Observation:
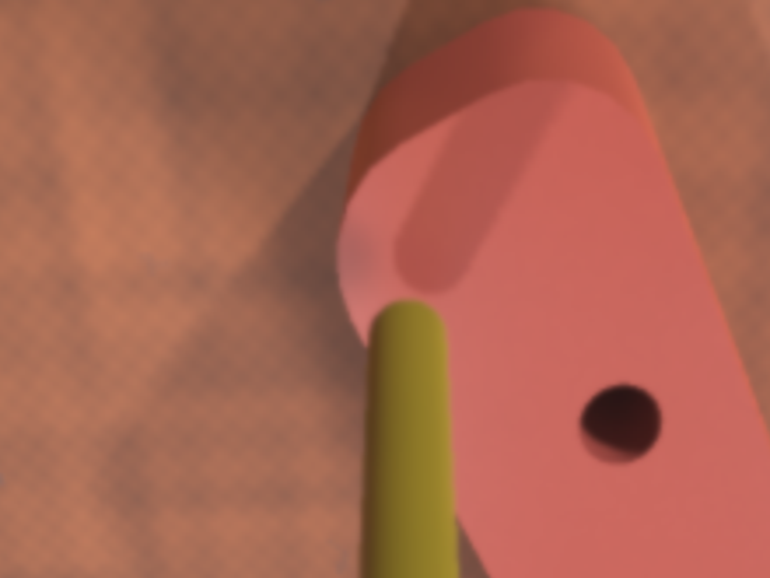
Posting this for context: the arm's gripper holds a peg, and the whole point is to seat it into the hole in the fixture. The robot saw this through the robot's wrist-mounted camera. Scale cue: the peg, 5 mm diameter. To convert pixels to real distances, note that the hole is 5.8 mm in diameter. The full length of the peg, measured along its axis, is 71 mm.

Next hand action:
Shift the peg 13.5 mm right and 9.8 mm farther from the camera. Then push it straight in.

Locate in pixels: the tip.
(407, 338)

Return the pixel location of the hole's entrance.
(620, 425)

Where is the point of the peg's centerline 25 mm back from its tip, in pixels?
(408, 543)

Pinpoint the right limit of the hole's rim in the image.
(662, 420)

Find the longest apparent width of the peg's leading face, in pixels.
79 px

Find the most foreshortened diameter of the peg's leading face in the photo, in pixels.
78 px

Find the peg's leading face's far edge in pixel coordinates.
(411, 377)

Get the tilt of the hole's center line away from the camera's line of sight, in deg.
25 degrees

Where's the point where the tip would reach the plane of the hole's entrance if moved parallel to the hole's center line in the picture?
(409, 303)

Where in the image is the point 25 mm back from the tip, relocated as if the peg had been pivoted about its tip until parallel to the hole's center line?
(395, 530)
